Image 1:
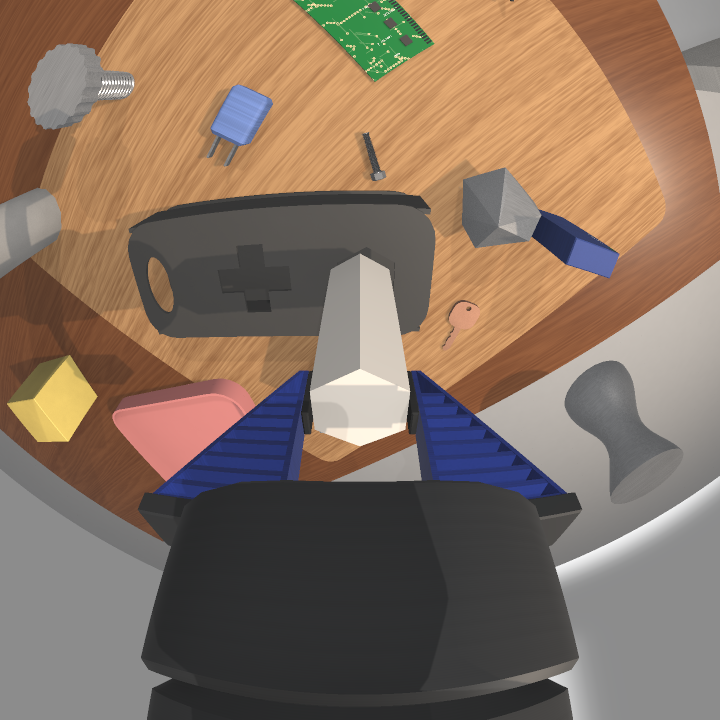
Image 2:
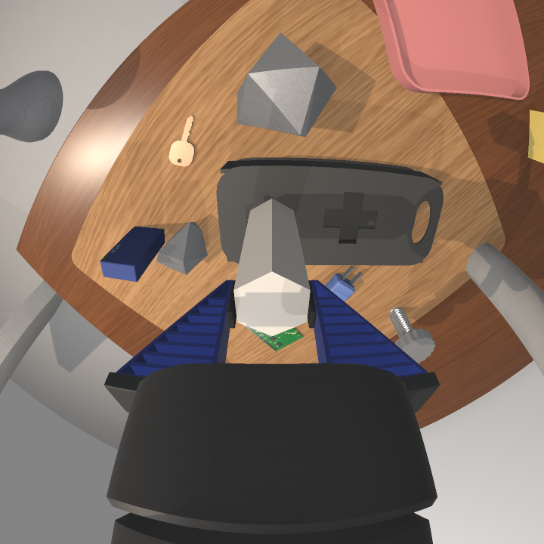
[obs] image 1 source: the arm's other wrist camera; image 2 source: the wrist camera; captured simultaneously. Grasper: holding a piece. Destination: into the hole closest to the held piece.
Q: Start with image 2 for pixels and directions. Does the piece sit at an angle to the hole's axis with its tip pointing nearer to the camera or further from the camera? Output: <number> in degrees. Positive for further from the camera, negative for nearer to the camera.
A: 0
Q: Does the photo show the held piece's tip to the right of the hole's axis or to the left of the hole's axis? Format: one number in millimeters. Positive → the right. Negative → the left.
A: 3.4
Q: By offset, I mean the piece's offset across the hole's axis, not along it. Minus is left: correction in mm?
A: -3.4 mm
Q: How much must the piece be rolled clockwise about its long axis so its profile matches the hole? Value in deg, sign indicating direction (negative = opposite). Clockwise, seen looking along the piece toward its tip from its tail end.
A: 0
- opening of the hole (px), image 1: (366, 277)
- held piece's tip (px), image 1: (359, 284)
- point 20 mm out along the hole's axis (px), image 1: (366, 293)
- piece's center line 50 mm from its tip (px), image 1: (359, 336)
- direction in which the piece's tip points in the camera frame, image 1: [0.00, -0.61, 0.79]
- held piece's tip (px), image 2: (271, 221)
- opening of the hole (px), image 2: (267, 217)
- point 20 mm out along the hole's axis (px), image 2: (266, 227)
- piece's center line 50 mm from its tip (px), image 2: (271, 256)
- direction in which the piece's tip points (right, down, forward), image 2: [0.00, -0.54, 0.84]
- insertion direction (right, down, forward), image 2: [0.00, -0.54, 0.84]
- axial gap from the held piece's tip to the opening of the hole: 9.0 mm
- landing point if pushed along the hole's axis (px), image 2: (271, 217)
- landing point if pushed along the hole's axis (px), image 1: (359, 277)
